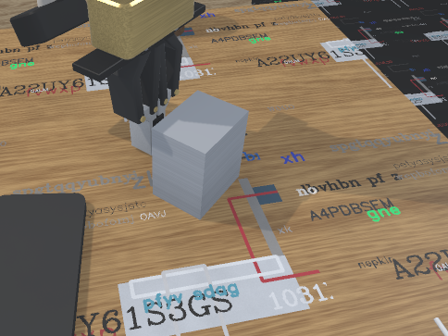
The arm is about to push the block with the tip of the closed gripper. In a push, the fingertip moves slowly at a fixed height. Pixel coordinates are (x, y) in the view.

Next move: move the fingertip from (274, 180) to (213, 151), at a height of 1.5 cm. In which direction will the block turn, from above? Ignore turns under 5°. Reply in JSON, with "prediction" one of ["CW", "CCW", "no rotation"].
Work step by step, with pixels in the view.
In the view, it goes mostly left.
The center of mass is at (198, 154). Projected to the push's height, it's at (197, 171).
The push's line passes above the center of mass.
Pushing left, above the center of mass, turns it counterclockwise.
Answer: {"prediction": "CCW"}
